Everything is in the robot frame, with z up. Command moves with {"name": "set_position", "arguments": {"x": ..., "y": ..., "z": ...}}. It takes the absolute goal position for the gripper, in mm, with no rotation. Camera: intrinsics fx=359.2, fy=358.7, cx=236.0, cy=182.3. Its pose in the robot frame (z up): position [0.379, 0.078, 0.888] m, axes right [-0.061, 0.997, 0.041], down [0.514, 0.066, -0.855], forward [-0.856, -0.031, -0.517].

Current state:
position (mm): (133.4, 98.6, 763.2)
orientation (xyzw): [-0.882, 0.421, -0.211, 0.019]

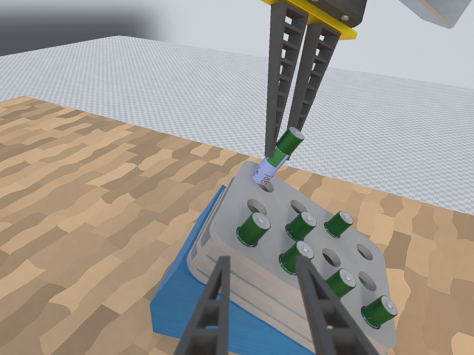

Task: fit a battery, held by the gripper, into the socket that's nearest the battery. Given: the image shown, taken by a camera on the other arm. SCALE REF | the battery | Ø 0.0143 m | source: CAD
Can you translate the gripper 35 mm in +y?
{"name": "set_position", "arguments": {"x": 133.4, "y": 133.6, "z": 763.2}}
